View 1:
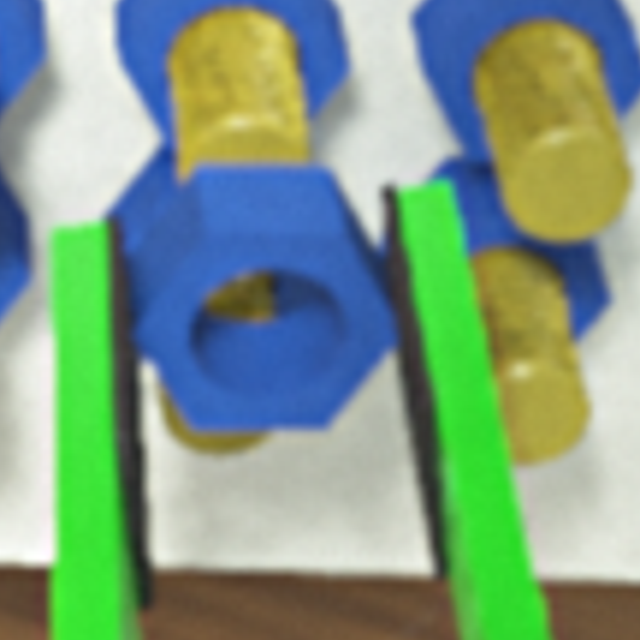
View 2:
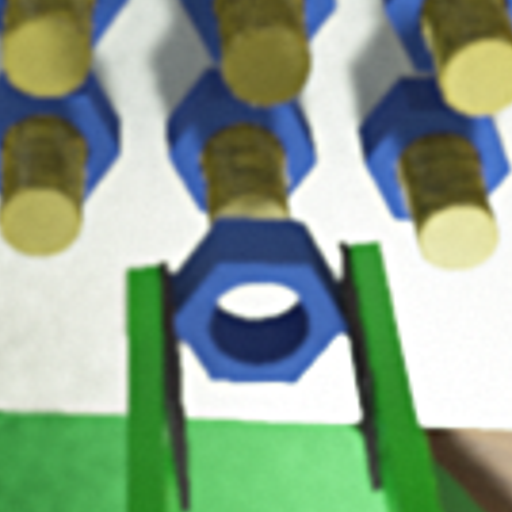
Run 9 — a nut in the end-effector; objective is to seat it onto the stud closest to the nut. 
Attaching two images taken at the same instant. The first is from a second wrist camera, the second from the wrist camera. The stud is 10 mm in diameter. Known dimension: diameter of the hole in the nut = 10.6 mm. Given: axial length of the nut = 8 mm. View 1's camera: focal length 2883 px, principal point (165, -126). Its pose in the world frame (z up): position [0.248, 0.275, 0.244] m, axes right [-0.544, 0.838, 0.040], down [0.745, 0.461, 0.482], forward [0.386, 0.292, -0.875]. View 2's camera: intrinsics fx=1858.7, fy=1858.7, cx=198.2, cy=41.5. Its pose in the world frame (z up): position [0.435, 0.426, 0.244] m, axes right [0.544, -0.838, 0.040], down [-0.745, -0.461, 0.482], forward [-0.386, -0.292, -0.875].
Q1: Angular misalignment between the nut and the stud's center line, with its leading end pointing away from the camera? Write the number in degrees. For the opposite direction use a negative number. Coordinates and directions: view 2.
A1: -1
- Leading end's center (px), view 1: (255, 260)
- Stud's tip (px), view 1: (246, 176)
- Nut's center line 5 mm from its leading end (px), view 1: (262, 303)
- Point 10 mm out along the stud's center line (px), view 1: (256, 260)
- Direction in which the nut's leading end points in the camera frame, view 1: [-0.07, -0.46, 0.89]
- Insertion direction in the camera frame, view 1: [-0.04, -0.48, 0.88]
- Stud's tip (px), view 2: (251, 232)
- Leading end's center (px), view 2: (256, 276)
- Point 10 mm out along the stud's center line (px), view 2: (257, 285)
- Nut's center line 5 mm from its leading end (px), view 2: (258, 305)
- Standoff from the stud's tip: 9 mm
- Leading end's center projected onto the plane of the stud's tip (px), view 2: (250, 227)
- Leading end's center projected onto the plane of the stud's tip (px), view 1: (247, 184)
